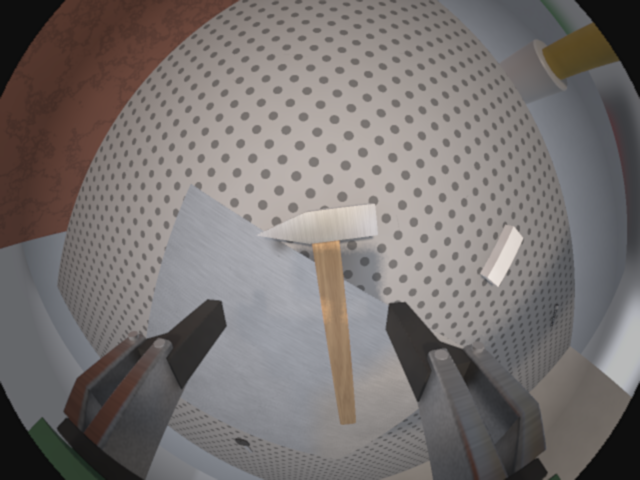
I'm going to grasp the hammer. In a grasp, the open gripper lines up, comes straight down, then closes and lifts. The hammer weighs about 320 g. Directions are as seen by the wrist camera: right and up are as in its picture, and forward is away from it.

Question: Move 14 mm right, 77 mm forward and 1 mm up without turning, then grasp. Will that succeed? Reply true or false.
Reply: true

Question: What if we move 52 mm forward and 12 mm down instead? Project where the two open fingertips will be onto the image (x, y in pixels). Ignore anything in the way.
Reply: [254, 307] and [364, 308]

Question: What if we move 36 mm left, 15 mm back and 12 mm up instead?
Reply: [152, 291] and [312, 304]
